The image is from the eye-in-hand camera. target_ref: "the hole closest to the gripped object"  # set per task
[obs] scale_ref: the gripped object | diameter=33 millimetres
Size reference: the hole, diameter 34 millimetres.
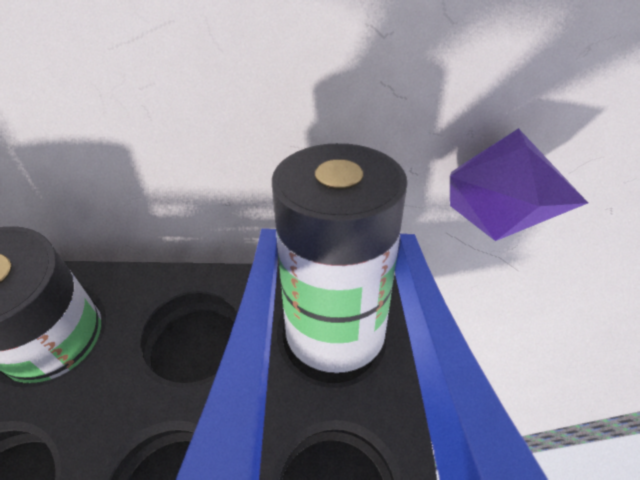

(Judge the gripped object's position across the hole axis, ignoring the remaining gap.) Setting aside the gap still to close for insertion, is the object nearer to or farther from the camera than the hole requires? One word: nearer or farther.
nearer

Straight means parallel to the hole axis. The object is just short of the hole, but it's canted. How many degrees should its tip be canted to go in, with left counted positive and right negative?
+5.9°

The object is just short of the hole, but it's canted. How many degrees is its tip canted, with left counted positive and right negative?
-5.9°

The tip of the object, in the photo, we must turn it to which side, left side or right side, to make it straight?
left

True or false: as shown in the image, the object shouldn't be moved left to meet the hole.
False

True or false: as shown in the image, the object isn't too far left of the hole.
True

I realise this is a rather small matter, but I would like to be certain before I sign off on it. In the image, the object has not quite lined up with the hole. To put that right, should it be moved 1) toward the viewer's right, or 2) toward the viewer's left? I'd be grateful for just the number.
2

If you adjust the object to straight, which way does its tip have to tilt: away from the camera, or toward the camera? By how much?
Away from the camera, 10.2 degrees

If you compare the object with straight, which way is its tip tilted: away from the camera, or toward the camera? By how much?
Toward the camera, 10.2 degrees

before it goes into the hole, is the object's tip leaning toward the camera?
yes
